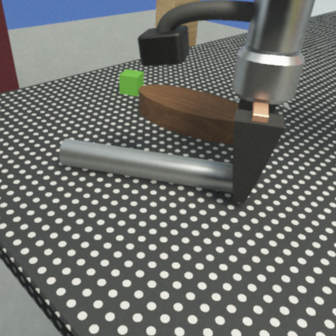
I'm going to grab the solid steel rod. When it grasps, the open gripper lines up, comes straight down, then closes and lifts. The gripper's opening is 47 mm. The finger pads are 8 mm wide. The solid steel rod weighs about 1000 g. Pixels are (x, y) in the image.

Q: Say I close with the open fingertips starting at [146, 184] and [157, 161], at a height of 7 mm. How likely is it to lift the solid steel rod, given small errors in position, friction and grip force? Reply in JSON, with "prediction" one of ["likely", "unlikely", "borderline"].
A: {"prediction": "likely"}
